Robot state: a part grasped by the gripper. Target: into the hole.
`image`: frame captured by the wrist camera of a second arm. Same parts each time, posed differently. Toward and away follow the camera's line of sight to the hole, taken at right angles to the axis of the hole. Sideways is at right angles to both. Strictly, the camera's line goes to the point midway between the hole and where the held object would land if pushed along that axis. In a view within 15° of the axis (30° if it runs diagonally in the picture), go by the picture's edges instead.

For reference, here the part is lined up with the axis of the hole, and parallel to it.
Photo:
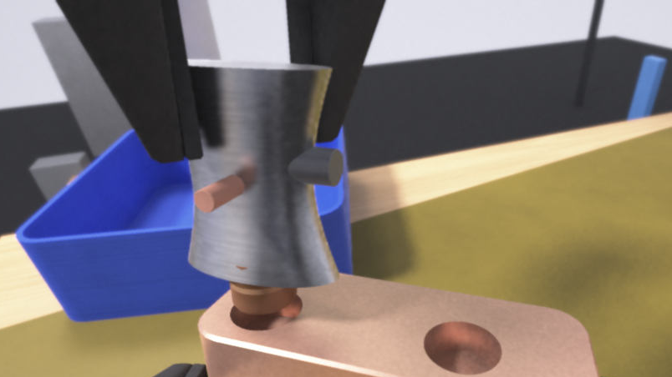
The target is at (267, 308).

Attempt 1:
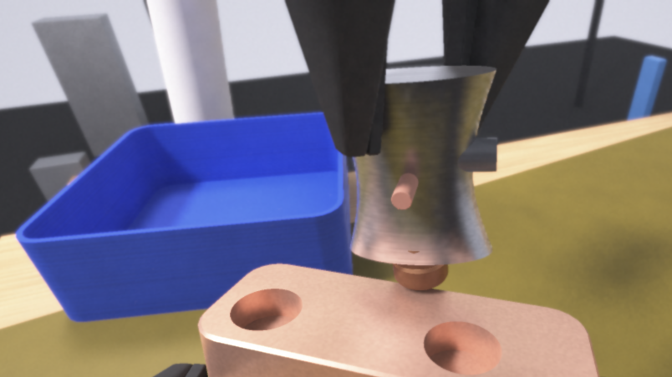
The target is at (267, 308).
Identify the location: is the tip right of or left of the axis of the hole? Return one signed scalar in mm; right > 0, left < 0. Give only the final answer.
31.0

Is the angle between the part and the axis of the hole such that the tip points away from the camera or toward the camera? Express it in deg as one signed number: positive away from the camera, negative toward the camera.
5

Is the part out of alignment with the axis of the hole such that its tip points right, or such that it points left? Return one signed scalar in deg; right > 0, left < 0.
7

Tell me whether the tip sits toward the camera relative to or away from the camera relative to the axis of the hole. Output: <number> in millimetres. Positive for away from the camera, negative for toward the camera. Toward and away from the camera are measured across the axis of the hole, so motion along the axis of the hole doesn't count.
7.5

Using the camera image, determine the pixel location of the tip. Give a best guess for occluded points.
(421, 273)

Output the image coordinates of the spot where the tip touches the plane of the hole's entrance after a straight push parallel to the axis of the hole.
(420, 280)

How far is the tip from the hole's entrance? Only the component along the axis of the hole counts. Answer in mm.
1.6 mm

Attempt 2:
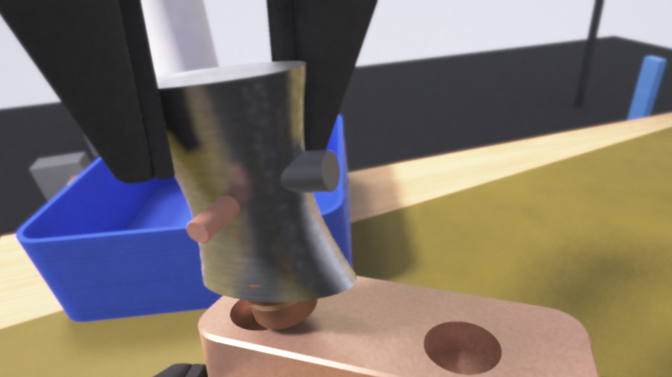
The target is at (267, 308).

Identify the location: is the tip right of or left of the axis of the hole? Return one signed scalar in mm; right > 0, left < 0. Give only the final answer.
3.6

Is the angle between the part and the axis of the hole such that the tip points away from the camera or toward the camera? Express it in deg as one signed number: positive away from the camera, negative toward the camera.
3

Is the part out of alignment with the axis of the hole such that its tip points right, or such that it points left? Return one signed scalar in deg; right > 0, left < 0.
11

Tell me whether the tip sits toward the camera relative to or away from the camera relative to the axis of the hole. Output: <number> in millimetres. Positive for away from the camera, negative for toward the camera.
-4.0

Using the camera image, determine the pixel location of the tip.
(287, 306)

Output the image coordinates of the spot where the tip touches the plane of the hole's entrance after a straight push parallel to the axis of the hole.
(288, 317)

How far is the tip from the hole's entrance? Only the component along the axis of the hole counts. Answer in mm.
2.3 mm

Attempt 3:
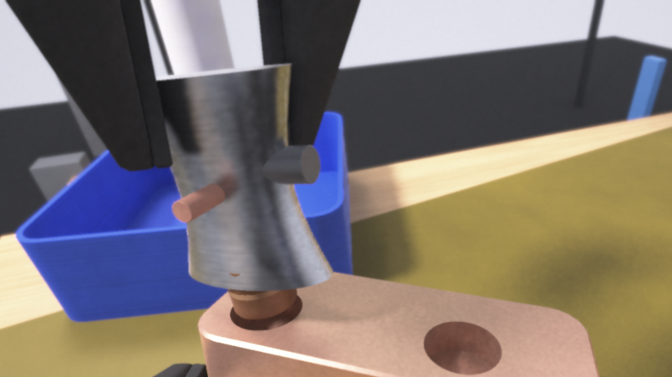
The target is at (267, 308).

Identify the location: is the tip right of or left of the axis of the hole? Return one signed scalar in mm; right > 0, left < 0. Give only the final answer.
0.1

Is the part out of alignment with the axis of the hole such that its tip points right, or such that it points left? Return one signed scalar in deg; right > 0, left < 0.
7

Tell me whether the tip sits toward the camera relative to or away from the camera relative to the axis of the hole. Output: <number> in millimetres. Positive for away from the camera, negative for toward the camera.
0.0

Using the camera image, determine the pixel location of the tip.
(266, 301)

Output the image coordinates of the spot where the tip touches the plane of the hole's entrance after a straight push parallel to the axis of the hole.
(267, 307)

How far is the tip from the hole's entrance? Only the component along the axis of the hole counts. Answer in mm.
1.5 mm

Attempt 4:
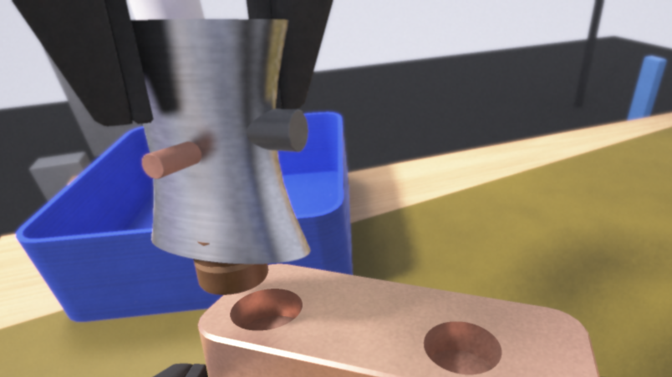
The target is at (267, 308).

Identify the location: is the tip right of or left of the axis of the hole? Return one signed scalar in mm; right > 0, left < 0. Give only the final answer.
-4.8

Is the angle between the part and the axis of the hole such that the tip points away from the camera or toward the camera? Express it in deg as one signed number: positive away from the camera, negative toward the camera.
-1

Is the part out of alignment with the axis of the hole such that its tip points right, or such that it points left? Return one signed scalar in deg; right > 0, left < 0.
1

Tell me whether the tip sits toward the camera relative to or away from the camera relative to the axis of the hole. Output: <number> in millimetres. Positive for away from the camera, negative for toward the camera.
-0.7

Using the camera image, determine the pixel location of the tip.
(235, 277)

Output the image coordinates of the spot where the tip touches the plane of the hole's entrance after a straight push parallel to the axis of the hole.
(240, 315)

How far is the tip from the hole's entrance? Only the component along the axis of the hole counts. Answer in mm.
8.2 mm

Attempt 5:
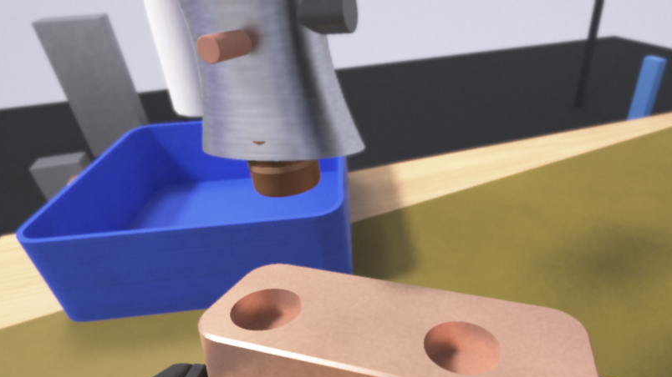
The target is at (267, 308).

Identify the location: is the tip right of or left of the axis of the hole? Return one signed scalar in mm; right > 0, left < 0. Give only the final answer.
6.0

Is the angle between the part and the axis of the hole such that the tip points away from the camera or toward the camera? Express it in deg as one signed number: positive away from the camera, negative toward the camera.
3

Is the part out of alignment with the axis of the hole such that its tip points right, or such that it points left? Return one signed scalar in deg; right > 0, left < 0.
7

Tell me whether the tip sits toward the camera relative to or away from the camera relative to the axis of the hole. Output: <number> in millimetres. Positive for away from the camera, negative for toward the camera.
2.3

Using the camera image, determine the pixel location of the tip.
(288, 184)

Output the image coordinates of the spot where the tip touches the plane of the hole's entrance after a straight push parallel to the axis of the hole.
(297, 296)

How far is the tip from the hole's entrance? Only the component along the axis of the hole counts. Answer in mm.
23.8 mm

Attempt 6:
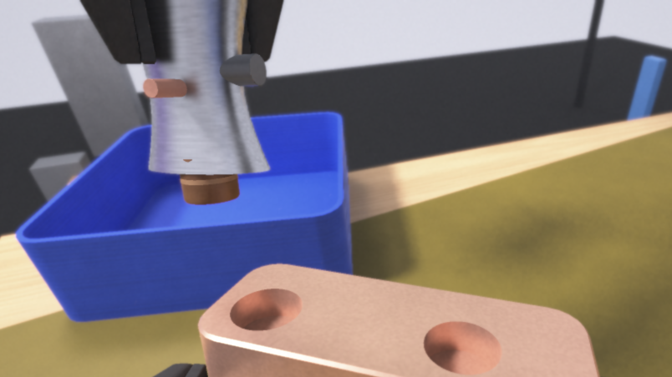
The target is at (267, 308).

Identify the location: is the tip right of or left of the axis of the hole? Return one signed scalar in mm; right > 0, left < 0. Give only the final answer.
-7.2

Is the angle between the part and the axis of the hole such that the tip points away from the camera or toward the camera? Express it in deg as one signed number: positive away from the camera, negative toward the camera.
-7

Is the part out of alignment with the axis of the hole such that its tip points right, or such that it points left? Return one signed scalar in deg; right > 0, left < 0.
0

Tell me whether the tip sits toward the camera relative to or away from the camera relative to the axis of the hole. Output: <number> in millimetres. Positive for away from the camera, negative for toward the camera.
26.4

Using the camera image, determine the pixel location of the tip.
(213, 198)

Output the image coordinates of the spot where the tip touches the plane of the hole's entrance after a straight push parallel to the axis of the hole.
(221, 251)

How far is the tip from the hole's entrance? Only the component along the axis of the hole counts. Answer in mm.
13.5 mm

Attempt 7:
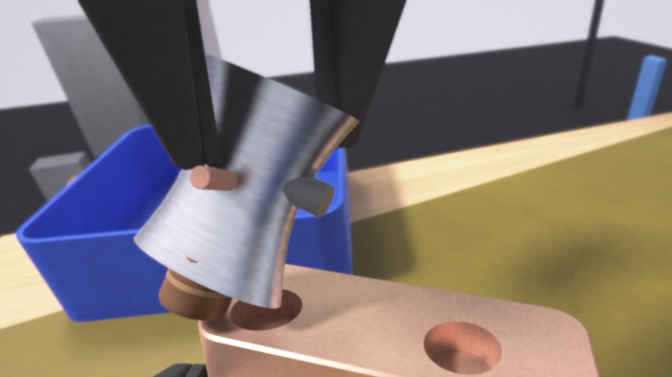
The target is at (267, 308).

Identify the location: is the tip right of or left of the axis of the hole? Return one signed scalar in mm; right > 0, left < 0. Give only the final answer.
-12.2

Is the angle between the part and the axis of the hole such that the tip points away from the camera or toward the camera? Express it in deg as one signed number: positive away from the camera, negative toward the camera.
-7

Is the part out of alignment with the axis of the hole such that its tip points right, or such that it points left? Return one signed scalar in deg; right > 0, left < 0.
-28

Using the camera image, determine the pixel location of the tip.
(193, 304)

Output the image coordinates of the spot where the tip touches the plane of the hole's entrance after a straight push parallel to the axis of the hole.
(196, 320)

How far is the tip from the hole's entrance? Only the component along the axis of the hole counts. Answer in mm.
3.4 mm
